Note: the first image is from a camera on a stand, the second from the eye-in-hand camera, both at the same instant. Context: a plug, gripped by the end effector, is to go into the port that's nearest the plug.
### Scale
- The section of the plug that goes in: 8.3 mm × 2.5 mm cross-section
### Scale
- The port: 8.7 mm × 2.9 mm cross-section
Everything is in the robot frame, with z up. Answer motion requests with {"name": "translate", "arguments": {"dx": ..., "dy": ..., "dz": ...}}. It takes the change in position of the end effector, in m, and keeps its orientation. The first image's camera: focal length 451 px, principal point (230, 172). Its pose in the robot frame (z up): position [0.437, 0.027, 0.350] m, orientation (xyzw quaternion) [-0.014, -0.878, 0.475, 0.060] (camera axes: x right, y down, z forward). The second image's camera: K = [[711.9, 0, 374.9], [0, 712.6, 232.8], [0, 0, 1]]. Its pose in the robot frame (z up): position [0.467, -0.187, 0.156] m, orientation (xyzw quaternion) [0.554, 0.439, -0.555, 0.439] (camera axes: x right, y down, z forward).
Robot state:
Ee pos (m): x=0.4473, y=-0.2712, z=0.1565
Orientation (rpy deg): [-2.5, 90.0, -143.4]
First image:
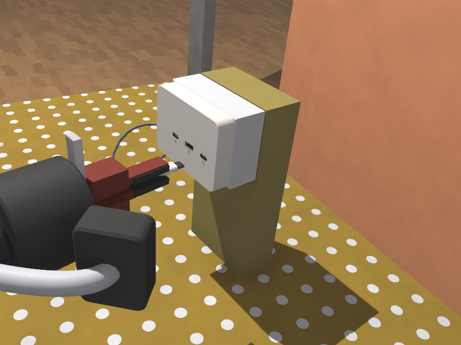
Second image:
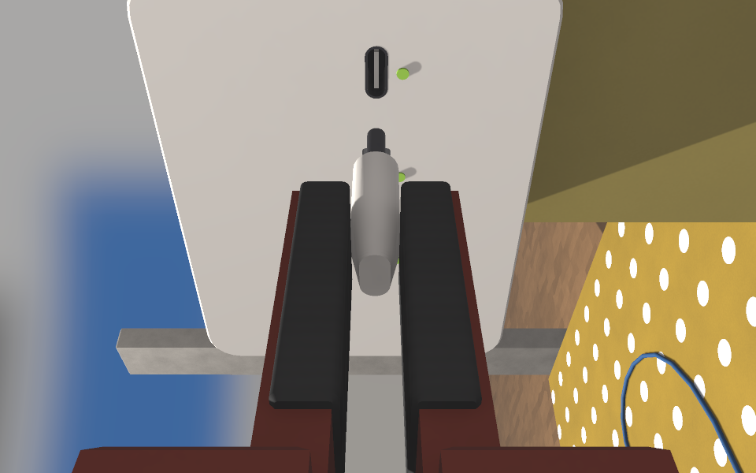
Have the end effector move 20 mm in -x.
{"name": "translate", "arguments": {"dx": -0.0200, "dy": 0.0000, "dz": 0.0000}}

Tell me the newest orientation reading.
[-2.5, 90.0, -143.4]
